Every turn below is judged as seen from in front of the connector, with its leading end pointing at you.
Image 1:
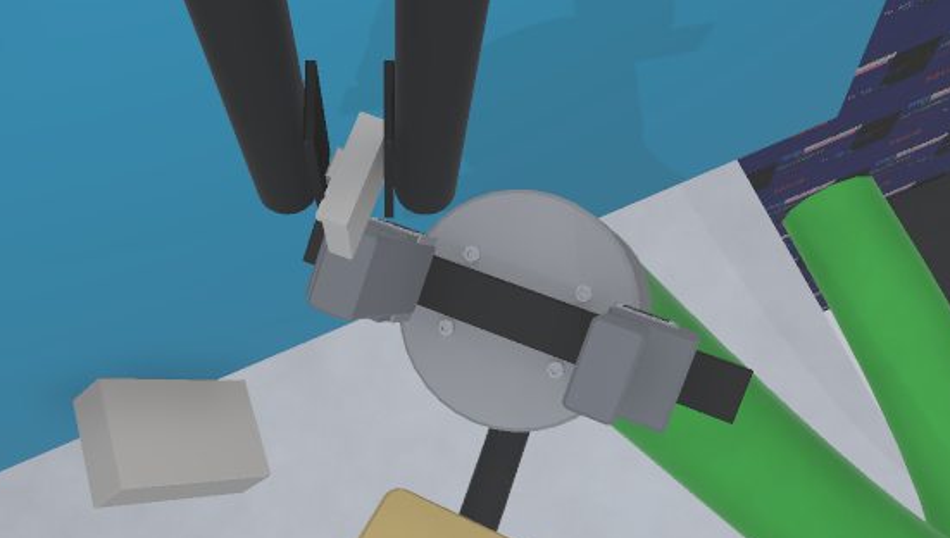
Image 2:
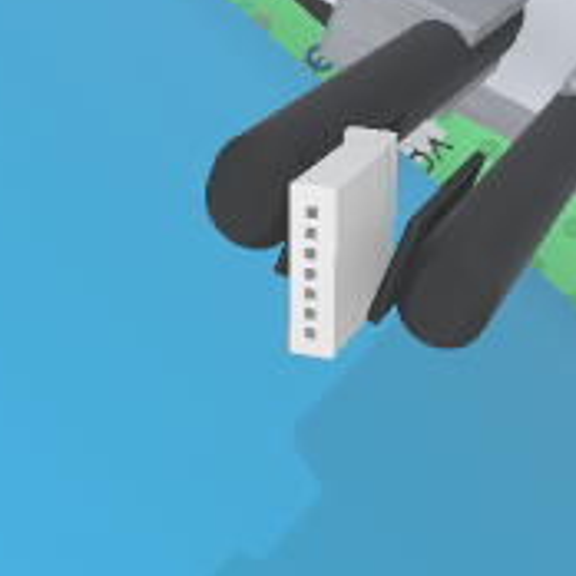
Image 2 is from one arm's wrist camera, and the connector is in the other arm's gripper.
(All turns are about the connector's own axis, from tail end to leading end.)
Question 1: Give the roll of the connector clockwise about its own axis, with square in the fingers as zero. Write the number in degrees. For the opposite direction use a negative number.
-20.6
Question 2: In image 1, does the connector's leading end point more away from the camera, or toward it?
away
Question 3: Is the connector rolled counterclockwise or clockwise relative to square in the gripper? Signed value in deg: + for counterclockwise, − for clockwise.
20.6
